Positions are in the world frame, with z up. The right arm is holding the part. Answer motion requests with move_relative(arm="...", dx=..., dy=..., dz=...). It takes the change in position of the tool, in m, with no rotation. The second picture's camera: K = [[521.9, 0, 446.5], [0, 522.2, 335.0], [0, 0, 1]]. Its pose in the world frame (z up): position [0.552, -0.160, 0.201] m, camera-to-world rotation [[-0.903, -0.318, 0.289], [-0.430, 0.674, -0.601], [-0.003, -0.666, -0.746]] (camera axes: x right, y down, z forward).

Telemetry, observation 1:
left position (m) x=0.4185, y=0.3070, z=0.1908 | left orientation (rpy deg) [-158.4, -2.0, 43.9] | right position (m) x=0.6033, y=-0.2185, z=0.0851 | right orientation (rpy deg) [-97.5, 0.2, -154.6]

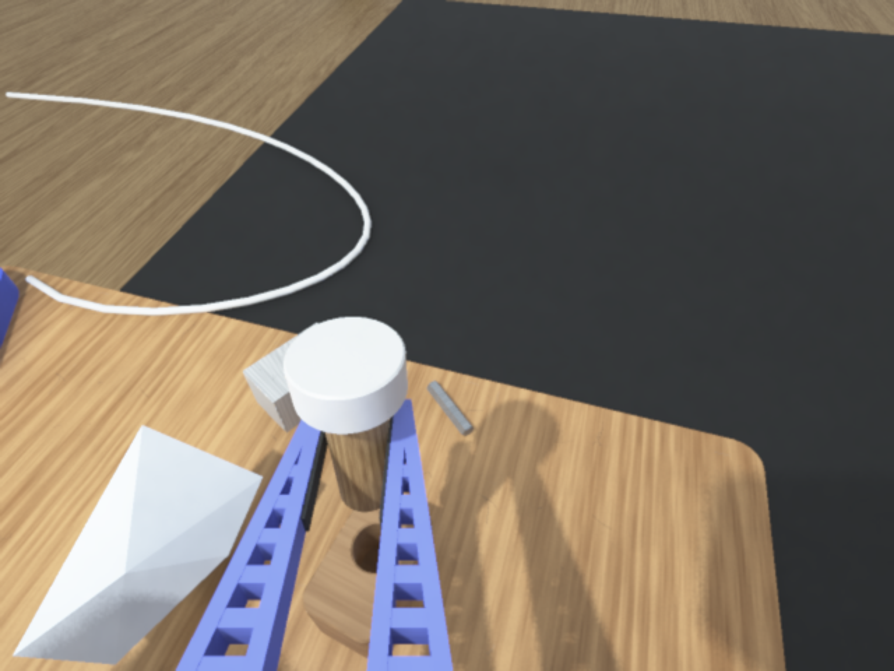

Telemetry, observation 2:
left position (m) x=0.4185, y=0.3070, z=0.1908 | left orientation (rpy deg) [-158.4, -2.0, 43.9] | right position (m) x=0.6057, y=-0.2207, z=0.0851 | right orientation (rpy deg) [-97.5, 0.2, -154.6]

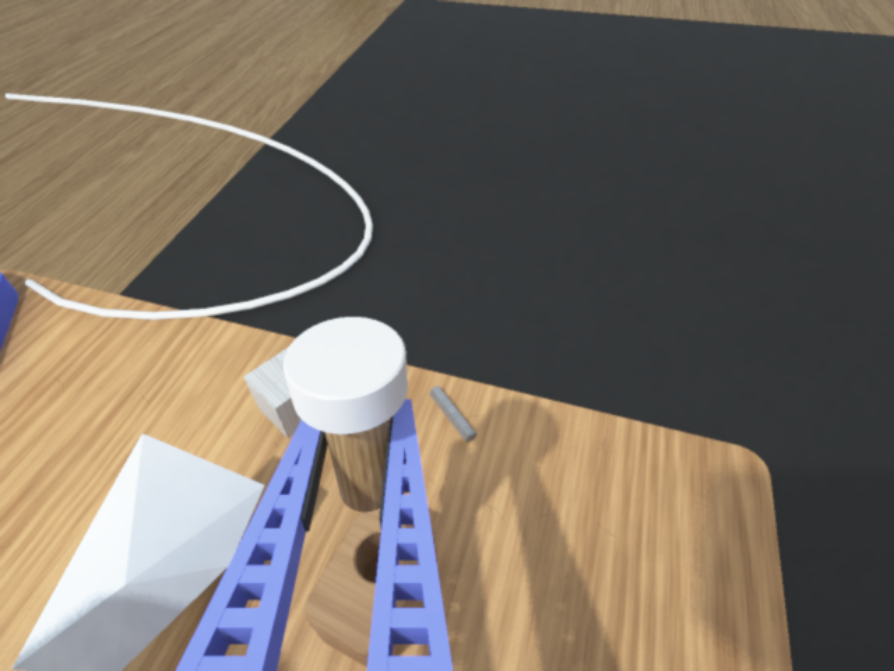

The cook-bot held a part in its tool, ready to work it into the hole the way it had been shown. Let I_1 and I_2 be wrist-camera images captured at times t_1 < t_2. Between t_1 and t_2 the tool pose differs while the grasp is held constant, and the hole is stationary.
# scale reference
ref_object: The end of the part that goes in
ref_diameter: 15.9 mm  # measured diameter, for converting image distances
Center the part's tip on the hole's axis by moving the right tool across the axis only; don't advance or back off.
move_relative(arm="right", dx=-0.0028, dy=0.0054, dz=0.0000)
